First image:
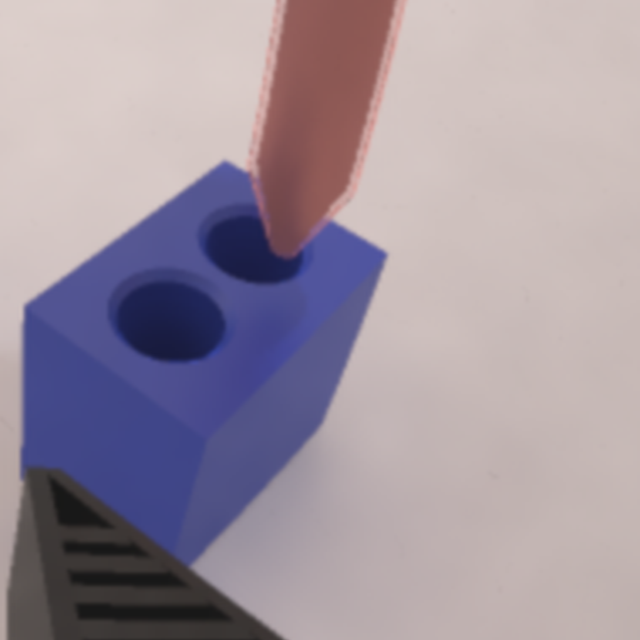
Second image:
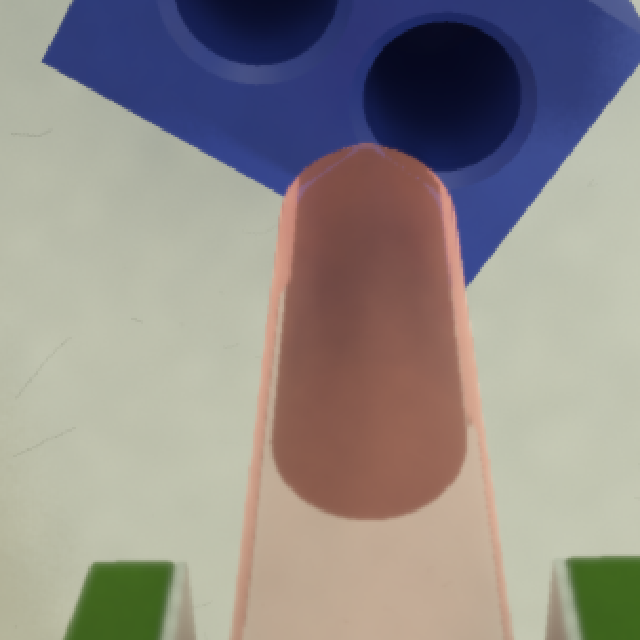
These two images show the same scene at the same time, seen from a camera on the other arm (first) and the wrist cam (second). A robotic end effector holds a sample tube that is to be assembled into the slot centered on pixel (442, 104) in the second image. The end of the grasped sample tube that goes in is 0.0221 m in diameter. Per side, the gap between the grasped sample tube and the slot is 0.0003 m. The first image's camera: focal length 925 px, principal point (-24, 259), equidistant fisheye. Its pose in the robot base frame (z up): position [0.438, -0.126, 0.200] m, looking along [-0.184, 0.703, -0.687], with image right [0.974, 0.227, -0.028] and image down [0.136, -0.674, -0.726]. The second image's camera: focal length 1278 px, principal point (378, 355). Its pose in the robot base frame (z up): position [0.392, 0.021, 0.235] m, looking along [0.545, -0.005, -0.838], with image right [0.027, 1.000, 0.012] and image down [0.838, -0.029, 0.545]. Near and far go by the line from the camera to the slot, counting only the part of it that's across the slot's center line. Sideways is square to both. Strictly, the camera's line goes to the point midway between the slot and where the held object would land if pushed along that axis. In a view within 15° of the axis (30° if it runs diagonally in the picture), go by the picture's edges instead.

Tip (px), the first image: (283, 248)
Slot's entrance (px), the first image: (256, 242)
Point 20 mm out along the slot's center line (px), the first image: (272, 171)
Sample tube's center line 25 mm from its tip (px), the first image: (307, 151)
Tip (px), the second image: (366, 161)
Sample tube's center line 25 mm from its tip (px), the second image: (367, 247)
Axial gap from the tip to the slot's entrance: 8.9 mm
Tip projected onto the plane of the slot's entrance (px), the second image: (366, 135)
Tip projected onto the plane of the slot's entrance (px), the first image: (275, 279)

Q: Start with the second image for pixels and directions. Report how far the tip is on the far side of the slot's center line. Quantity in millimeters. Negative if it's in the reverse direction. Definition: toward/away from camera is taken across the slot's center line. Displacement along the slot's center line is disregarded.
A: 3.8

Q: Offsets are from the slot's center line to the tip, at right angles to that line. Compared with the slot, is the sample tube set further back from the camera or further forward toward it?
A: Further back

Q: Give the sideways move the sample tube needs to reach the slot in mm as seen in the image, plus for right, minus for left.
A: +11.2 mm
